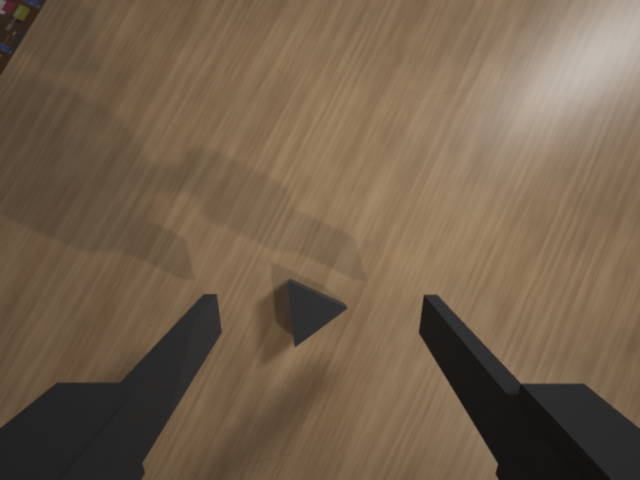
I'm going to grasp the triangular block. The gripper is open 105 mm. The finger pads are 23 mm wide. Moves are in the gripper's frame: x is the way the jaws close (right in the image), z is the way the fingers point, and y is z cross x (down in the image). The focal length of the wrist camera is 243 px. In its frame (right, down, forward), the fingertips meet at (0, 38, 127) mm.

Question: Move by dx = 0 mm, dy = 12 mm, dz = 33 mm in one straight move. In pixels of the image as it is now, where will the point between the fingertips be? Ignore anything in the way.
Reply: (320, 300)

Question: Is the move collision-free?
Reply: No

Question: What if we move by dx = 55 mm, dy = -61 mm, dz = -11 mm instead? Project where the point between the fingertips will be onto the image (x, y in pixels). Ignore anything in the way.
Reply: (453, 199)
